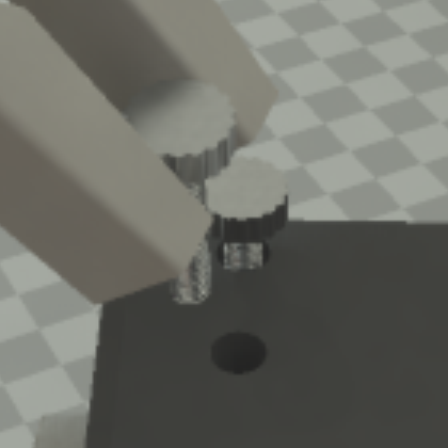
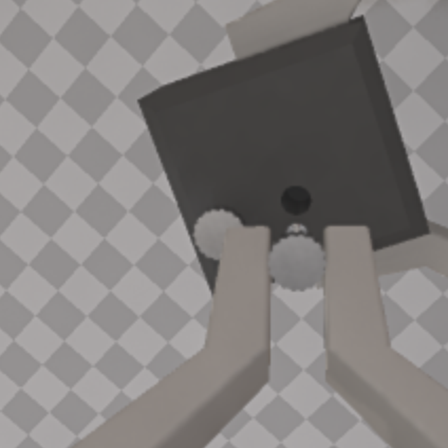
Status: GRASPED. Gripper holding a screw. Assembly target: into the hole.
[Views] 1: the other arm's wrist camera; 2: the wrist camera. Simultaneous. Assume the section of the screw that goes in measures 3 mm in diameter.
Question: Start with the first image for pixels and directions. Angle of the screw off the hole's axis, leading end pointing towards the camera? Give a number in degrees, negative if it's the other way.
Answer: -4
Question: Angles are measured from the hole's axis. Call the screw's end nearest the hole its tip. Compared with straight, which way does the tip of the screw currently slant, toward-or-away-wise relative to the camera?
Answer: Away from the camera
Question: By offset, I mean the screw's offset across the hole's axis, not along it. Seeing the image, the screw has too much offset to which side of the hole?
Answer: The left
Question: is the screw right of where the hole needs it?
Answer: no
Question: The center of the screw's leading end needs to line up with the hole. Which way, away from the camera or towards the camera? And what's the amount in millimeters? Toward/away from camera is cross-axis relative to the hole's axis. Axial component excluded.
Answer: 1 mm towards
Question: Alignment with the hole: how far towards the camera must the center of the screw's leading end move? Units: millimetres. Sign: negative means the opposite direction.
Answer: 1
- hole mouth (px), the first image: (238, 352)
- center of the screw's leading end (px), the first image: (190, 290)
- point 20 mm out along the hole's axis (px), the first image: (232, 141)
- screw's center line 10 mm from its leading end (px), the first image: (183, 190)
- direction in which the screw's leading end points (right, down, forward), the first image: [-0.01, 0.53, 0.85]
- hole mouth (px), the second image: (296, 200)
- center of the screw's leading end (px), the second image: (297, 234)
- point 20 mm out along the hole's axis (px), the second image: (285, 235)
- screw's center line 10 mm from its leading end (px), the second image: (297, 251)
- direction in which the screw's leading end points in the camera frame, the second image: [0.00, -0.28, 0.96]
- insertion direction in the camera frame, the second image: [0.07, -0.31, 0.95]
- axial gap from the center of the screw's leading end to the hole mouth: 6 mm
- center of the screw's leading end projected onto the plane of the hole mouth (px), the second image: (299, 224)
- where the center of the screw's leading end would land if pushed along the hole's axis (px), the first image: (193, 345)
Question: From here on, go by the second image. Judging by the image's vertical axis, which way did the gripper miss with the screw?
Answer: Down
